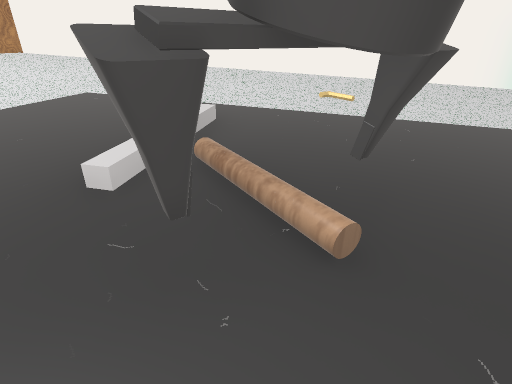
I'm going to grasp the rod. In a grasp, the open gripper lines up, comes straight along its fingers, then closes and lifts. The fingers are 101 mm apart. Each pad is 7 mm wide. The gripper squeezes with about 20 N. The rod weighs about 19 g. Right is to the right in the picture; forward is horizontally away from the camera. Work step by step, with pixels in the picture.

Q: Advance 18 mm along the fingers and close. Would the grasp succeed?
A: Open fingertips: [184, 242] and [343, 183]
Their height above the table: 8 mm
Way in: clear.
The fingers overlap it by 11 mm from their tips.
Width at the pads: 17 mm
Once gripped, the pads press on it about 5° from head-on.
Weight: about 19 g
Center of mass: [256, 181]
The pads can hold that.
Answer: Yes
